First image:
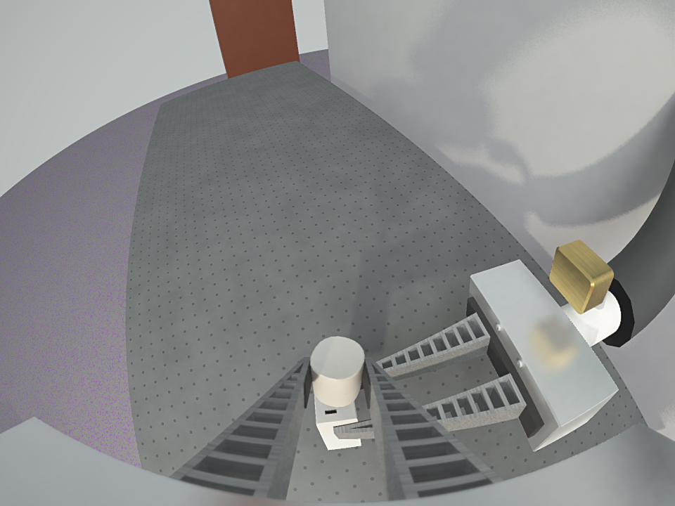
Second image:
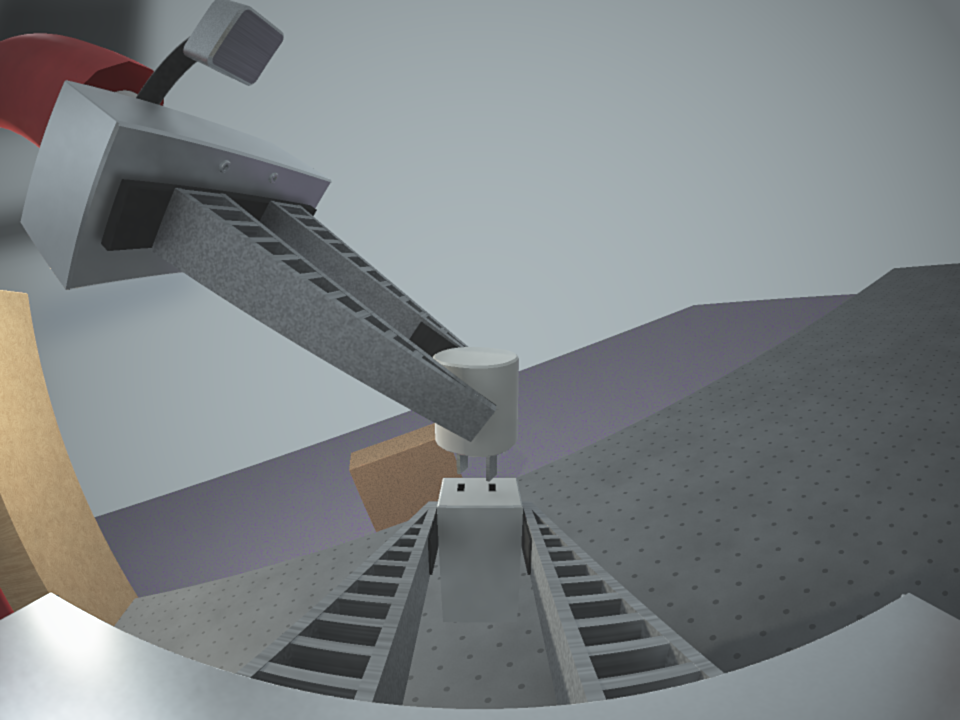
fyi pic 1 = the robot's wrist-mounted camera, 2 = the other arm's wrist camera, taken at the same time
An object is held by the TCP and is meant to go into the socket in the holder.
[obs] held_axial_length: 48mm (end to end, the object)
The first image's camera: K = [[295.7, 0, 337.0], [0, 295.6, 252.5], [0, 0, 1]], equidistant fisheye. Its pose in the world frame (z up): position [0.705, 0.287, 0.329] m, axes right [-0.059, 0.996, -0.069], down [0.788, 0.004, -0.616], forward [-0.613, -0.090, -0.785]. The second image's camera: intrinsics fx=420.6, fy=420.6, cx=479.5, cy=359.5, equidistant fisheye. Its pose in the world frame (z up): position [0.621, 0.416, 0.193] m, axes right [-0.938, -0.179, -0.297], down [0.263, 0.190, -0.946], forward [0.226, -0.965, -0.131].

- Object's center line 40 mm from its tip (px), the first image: (337, 364)
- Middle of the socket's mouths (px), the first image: (329, 403)
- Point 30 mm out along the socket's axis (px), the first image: (323, 382)

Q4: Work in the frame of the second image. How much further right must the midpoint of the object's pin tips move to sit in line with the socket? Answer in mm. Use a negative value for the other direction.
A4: -0.1
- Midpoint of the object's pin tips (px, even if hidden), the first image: (337, 397)
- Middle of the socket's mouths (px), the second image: (476, 487)

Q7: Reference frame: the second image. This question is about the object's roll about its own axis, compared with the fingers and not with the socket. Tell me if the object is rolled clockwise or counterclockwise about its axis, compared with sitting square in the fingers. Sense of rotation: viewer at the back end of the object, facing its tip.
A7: Clockwise

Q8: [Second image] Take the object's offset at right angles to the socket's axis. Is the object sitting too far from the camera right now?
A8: No

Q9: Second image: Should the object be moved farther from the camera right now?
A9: Yes

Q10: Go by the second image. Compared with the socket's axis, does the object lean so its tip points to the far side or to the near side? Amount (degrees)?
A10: Far side, 6°

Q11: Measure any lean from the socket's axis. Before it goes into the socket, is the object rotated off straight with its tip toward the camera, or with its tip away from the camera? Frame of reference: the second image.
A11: It's rotated with its tip away from the camera.

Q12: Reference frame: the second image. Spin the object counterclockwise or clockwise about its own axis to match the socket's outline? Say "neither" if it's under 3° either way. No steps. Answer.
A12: Counterclockwise

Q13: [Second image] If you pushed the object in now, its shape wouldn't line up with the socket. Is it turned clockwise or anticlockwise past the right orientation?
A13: It's turned clockwise past it.
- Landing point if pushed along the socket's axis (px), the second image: (476, 493)
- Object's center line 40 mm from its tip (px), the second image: (475, 376)
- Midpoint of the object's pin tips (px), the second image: (476, 474)
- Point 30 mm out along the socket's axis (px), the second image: (476, 417)
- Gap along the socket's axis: 8.3 mm
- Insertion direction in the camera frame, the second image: [0.00, 0.99, 0.13]

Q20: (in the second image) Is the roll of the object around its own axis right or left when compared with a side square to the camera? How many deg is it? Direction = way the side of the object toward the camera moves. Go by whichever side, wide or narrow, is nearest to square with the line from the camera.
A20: Left, 28°
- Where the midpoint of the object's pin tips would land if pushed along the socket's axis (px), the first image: (338, 402)
